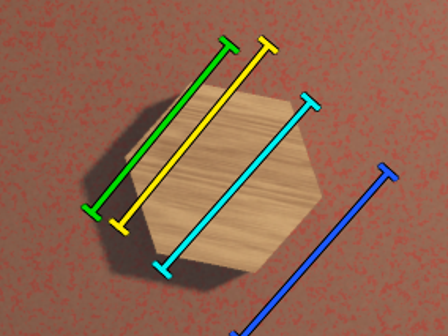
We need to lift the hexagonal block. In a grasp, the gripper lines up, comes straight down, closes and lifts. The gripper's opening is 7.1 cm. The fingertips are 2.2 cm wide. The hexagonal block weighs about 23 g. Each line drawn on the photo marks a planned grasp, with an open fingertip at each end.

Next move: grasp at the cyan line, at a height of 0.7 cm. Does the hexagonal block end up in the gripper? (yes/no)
yes
